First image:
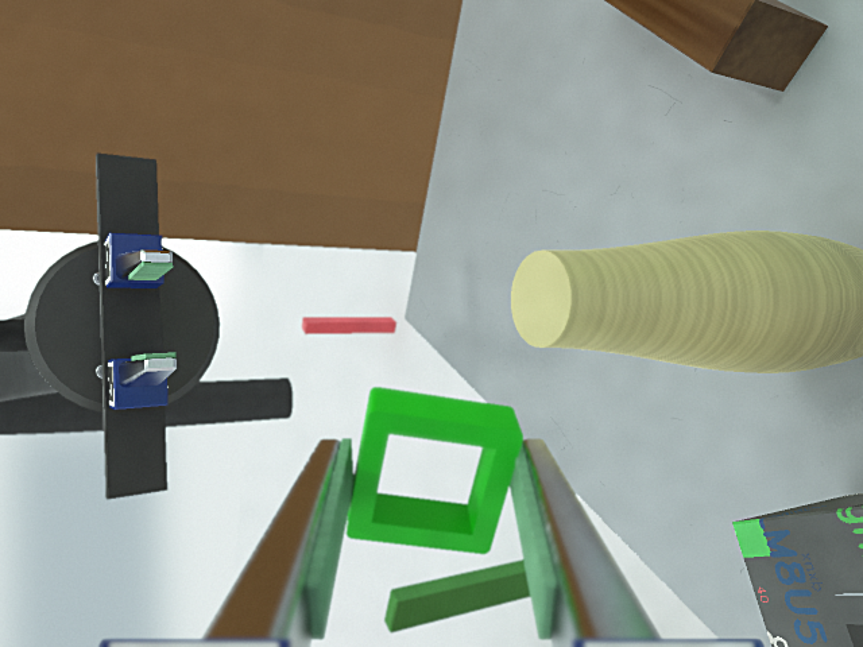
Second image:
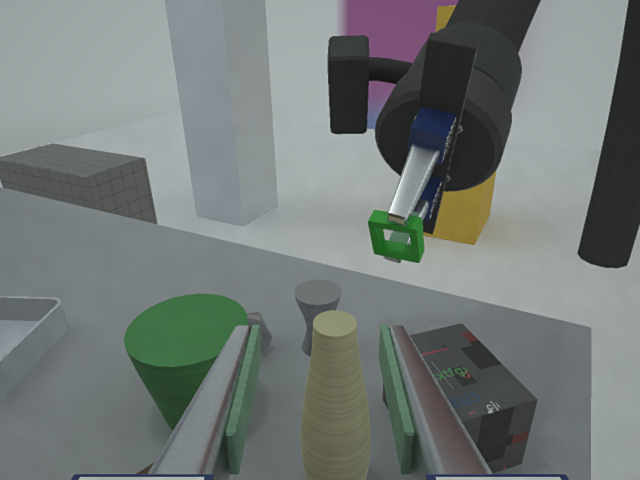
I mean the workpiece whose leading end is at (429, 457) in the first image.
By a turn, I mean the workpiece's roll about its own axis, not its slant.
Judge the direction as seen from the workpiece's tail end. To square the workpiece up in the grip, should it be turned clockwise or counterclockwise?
Counterclockwise

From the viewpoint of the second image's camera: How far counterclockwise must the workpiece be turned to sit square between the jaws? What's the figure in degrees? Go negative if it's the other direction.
-11

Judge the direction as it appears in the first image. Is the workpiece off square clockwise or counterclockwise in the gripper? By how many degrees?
Clockwise, 11 deg
